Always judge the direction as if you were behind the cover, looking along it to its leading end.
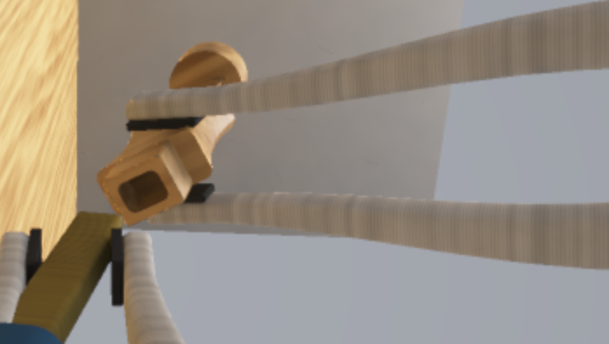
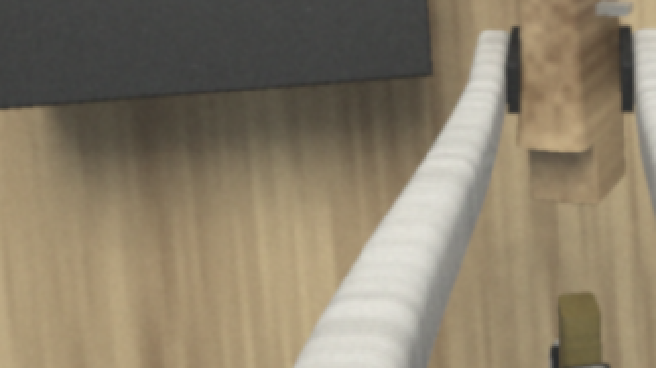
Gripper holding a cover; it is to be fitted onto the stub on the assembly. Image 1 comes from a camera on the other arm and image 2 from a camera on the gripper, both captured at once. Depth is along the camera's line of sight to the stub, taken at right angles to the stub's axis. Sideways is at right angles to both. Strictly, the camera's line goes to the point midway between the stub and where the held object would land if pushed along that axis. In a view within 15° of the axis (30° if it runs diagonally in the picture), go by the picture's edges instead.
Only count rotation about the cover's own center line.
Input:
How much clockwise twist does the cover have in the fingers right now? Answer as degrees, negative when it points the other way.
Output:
21
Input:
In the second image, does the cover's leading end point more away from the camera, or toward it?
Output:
Away
